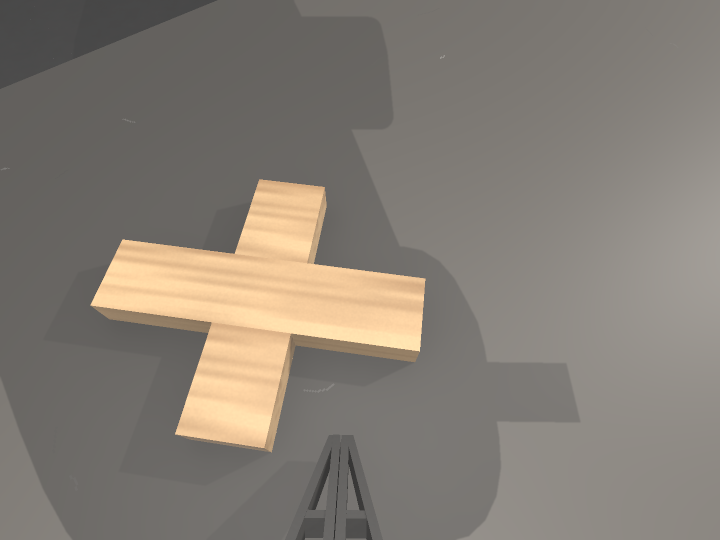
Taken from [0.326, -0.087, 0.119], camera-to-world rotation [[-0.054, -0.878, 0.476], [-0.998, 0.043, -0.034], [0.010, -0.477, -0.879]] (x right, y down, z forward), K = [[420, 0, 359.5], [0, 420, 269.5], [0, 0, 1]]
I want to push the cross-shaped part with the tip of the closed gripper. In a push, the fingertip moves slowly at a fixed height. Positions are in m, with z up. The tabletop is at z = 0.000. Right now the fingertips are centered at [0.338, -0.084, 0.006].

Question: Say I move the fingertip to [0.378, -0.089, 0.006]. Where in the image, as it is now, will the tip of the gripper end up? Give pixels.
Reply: [353, 297]

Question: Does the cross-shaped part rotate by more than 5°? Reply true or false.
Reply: true
